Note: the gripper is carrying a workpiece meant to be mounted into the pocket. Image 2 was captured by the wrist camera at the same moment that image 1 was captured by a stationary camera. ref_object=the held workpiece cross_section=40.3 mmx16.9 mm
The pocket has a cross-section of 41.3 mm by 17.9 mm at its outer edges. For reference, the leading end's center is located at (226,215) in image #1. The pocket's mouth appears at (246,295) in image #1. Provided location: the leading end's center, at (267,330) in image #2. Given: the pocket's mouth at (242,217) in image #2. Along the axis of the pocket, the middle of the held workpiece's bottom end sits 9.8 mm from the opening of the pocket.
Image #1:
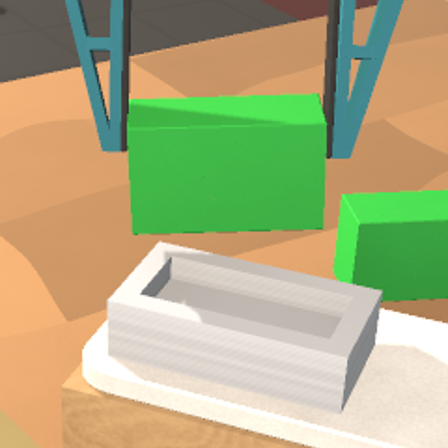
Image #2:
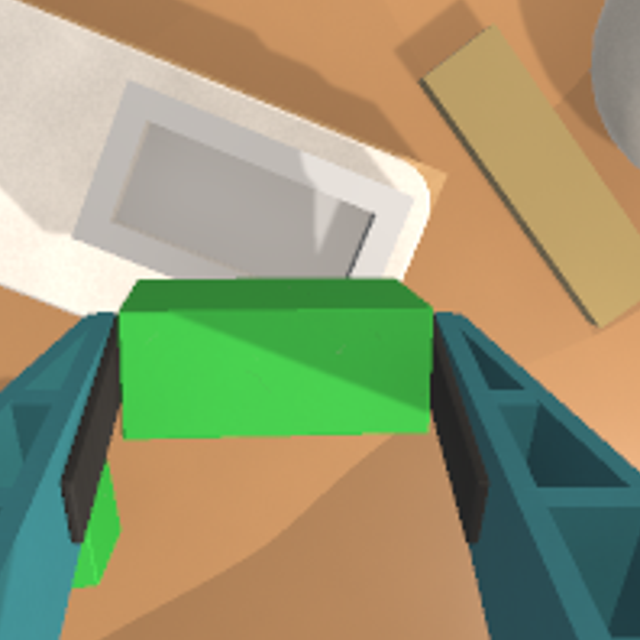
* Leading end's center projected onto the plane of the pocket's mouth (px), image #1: (224,254)
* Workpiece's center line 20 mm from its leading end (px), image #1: (225,128)
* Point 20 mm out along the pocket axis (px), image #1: (252,210)
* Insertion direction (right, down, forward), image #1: [-0.03, 0.84, 0.54]
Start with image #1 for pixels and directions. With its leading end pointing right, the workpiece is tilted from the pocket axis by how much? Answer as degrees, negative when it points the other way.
4
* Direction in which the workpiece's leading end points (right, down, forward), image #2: [-0.06, -0.18, 0.98]
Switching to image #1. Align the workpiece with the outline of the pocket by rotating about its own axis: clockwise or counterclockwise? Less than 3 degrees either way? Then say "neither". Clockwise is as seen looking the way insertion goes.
Clockwise
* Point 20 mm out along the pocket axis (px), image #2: (237,227)
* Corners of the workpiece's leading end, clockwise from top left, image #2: (137,279), (394,276), (391,379), (141,384)
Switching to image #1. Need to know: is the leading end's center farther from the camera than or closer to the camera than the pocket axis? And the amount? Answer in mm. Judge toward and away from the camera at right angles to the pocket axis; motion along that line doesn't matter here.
Farther, 16.8 mm
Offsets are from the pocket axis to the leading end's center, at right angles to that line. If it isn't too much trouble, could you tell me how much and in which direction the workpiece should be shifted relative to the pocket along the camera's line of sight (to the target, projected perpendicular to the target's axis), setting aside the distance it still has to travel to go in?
16.8 mm toward the camera
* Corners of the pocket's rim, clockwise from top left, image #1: (171,256), (353,296), (330,339), (139,294)
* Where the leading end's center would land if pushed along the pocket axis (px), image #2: (267,318)
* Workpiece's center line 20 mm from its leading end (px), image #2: (275,366)
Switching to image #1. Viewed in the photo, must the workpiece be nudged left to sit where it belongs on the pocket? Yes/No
No
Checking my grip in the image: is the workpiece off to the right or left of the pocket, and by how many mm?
Left, 5.4 mm
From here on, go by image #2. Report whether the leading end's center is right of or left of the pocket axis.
Right
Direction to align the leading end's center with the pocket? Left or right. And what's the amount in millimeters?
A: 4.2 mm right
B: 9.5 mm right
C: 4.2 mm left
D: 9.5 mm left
C
